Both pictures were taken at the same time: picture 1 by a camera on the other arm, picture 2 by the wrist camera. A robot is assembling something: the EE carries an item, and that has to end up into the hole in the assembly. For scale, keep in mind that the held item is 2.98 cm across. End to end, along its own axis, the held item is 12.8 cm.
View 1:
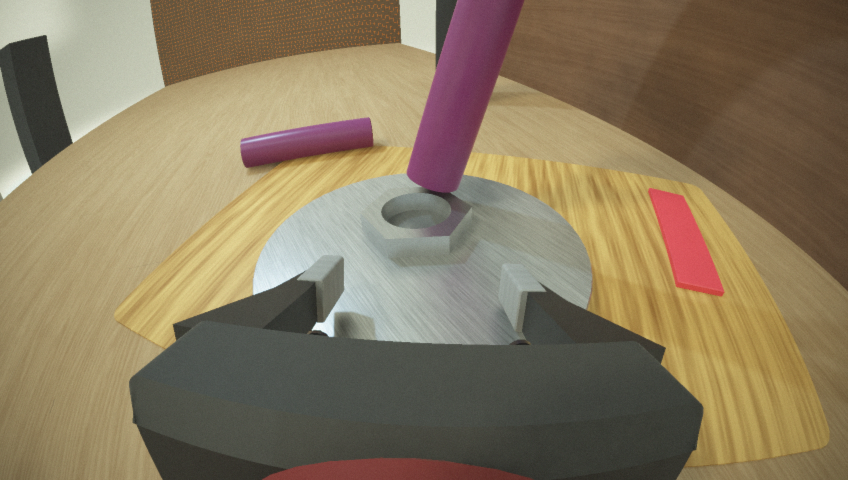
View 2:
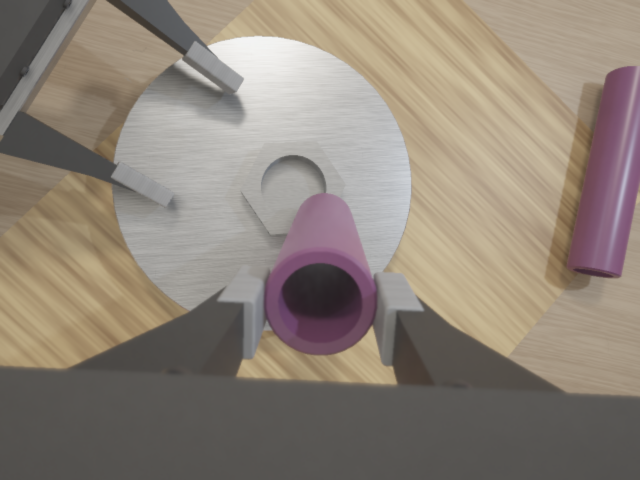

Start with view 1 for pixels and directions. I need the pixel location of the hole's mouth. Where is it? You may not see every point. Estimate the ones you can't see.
x=416, y=209
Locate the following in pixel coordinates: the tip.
x=432, y=178
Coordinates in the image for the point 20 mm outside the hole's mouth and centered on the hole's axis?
x=414, y=173
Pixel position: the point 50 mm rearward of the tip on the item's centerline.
x=460, y=91
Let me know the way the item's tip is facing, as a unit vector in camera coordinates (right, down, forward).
[-0.27, 0.80, 0.54]
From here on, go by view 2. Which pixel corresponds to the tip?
x=324, y=221
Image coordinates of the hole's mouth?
x=293, y=187
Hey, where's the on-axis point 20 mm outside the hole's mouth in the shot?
x=296, y=180
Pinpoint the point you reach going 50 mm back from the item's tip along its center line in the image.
x=323, y=241
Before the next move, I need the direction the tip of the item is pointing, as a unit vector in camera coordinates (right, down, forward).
[0.01, -0.21, 0.98]
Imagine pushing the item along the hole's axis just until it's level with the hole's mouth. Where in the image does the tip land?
x=323, y=222
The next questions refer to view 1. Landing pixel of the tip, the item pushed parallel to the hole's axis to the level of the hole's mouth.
x=432, y=188
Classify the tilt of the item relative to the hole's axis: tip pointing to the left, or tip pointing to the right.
left
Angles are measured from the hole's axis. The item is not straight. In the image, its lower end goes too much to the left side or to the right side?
left
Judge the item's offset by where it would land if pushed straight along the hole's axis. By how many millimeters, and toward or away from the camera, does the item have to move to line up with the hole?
23 mm toward the camera.
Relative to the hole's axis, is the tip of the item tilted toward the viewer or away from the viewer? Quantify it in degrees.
toward, 1°
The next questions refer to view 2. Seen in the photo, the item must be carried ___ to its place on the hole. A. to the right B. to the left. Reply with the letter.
B
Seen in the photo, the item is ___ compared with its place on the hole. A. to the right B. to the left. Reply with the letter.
A
